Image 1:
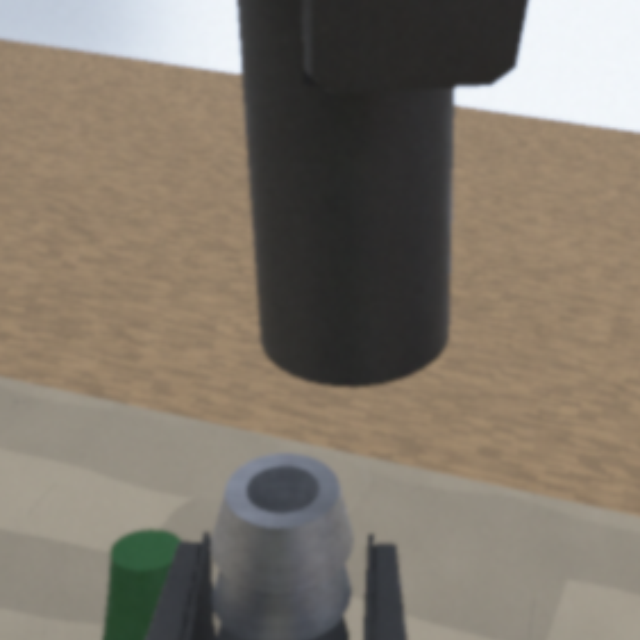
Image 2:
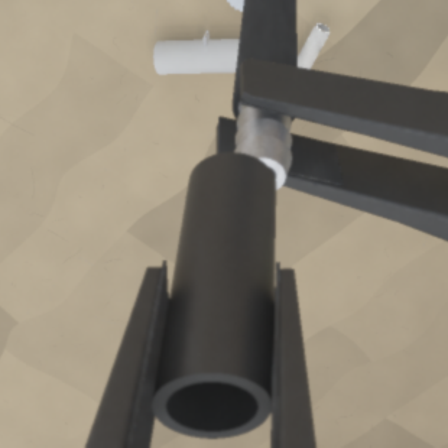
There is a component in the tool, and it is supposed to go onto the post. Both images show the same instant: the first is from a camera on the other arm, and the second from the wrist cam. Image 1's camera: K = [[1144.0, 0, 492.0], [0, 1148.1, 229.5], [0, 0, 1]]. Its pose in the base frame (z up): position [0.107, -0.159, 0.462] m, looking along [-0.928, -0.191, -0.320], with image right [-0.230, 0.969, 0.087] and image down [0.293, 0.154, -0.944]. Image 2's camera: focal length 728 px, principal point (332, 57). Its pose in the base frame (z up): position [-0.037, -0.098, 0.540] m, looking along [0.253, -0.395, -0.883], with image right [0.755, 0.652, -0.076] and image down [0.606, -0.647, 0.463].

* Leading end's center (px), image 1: (355, 333)
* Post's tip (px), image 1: (283, 488)
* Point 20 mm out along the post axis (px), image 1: (283, 317)
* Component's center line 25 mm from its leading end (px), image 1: (350, 105)
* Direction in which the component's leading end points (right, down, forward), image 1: [-0.04, 0.88, 0.47]
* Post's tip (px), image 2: (261, 176)
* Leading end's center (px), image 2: (233, 183)
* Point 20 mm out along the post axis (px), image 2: (258, 236)
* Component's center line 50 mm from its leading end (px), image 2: (213, 400)
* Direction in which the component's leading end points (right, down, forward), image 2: [-0.05, -0.57, 0.82]
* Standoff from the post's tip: 13.1 mm
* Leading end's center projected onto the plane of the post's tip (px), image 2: (236, 146)
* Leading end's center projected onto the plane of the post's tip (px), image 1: (352, 437)
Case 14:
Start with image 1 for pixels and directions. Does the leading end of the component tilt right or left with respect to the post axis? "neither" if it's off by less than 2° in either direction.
Right
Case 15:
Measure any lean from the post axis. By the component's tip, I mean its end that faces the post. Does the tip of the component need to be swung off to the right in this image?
No.
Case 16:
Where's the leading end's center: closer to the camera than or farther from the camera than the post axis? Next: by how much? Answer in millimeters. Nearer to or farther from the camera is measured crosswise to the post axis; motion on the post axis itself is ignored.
Farther, 8.3 mm
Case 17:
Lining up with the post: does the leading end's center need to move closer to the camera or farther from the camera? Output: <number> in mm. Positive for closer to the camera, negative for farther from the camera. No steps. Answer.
8.3
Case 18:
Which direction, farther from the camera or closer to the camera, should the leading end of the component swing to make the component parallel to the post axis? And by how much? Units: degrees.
Closer, 1°
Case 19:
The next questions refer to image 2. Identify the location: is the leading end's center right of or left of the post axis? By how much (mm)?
Left, 6.5 mm
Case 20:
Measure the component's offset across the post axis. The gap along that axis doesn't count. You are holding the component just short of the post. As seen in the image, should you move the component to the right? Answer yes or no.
Yes
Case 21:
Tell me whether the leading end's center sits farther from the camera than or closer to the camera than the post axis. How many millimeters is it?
Closer, 8.7 mm
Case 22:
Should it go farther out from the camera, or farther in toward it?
Farther out from the camera, 8.7 mm.
